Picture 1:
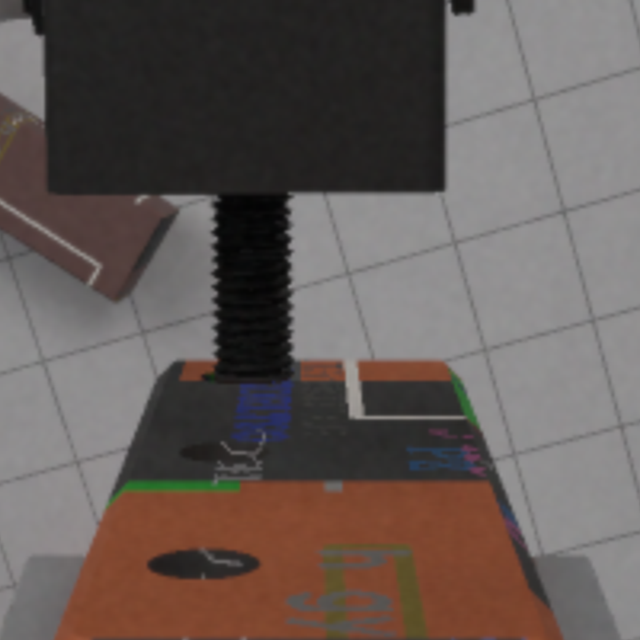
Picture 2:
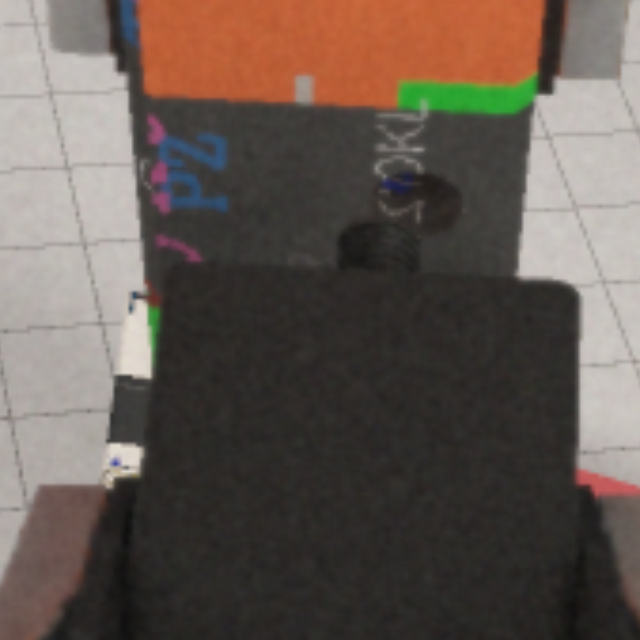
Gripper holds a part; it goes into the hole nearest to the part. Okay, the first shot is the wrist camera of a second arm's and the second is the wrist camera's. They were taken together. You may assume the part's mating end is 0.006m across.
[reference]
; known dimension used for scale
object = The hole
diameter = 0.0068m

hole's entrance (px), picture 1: [224, 452]
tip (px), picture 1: [253, 376]
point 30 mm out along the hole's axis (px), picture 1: [219, 31]
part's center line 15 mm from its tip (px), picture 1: [251, 164]
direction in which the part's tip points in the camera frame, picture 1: [0.00, 0.96, 0.29]
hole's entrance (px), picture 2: [415, 204]
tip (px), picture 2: [379, 242]
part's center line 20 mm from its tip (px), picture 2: [363, 472]
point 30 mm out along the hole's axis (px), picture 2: [394, 548]
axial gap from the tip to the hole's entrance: 6 mm
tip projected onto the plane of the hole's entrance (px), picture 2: [384, 179]
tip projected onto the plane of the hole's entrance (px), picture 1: [254, 459]
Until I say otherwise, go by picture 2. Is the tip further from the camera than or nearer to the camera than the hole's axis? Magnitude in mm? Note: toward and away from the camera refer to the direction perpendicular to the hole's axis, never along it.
2 mm nearer
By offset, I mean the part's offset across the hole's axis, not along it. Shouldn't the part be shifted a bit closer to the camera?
No
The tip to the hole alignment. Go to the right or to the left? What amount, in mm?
2 mm right
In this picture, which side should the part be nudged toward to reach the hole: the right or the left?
It should be nudged toward the right.
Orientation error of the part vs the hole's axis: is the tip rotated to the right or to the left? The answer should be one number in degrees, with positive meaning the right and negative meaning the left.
0
